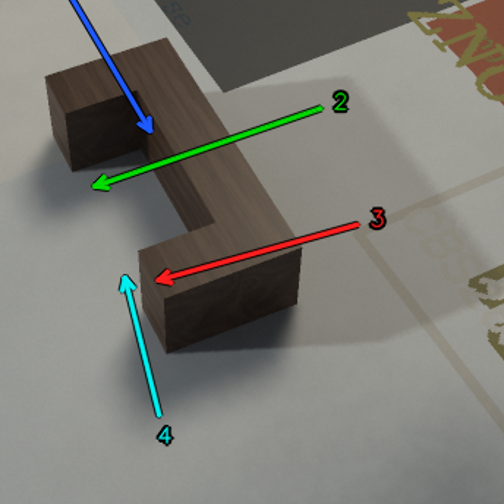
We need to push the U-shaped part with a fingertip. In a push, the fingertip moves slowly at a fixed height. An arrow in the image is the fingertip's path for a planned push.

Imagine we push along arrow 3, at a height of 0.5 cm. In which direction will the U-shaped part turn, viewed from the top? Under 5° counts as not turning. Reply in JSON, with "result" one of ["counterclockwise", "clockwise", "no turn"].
{"result": "clockwise"}
